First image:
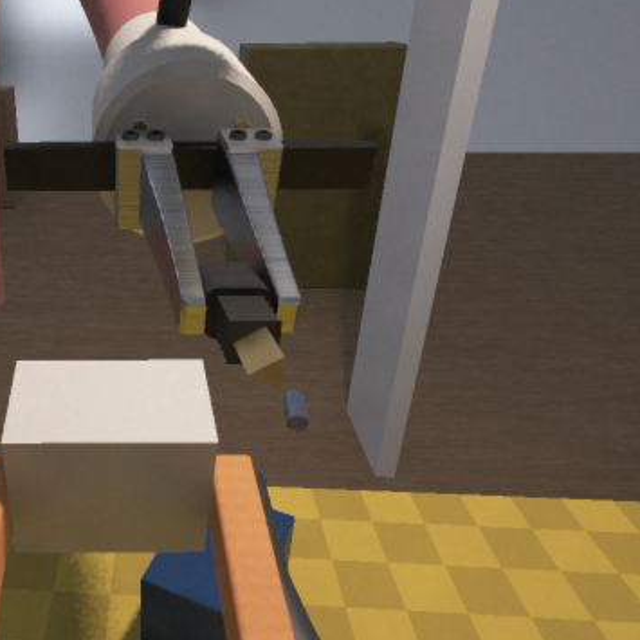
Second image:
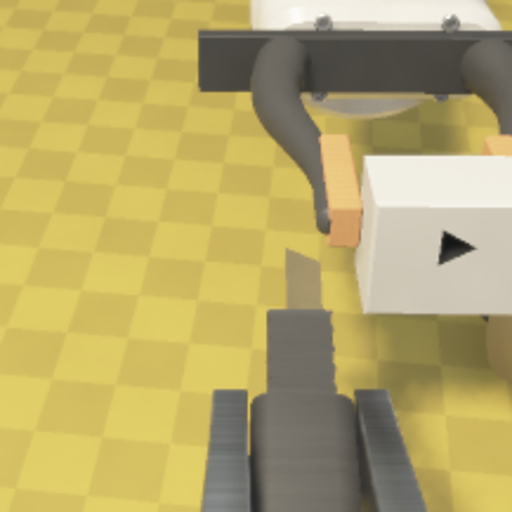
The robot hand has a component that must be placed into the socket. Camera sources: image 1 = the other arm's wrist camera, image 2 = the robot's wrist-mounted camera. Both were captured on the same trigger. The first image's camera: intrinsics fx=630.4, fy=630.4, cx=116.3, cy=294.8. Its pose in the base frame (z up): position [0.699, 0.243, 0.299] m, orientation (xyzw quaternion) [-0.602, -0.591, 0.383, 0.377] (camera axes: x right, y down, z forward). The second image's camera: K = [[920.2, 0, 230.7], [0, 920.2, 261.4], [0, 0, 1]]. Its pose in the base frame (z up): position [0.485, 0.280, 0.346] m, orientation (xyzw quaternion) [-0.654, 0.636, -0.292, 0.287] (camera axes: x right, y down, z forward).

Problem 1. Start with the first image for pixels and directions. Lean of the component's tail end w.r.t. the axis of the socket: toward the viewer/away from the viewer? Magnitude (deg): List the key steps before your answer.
Tip at (271, 374)
50 mm back along its center line: (224, 288)
If it were straight, that would be at (226, 239)
The difference has a component of 44.2 px away from the viewer
At about 3.46 px/mm, that's 44.2 / 3.46 = 12.8 mm
Its tail end leans asin(12.8 / 50) = 15° that way, so its tip points toward the viewer
=> 15° away
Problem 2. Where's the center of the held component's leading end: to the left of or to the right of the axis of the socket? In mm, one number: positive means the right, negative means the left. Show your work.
Tip at (271, 374), socket at (110, 399)
Gap along the axis ≈ 5.6 mm
Pushed straight in, it lands at (278, 396)
Its miss has a component of 165.9 px to the right
Scale that way ≈ 5.97 px/mm
Offset = 165.9 / 5.97 = 27.8 mm
=> 27.8
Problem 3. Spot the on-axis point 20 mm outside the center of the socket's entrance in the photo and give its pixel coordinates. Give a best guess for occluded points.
(110, 329)
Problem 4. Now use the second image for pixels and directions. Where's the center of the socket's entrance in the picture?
(452, 248)
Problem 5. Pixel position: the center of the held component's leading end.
(296, 261)
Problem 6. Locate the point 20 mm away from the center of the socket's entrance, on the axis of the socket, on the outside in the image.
(475, 315)
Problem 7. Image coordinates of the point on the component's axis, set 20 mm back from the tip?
(299, 354)
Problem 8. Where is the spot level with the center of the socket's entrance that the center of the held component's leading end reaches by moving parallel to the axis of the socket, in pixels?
(295, 243)
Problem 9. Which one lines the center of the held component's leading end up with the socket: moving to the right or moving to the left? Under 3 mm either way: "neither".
right
